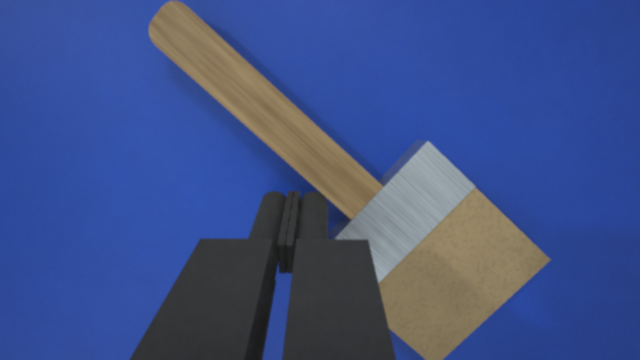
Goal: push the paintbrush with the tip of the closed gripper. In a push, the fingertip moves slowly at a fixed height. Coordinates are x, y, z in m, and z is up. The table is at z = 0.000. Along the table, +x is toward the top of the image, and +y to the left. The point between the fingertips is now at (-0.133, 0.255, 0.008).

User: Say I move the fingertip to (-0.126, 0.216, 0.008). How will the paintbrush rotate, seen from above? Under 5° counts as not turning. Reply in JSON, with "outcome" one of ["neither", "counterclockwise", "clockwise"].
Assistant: {"outcome": "clockwise"}
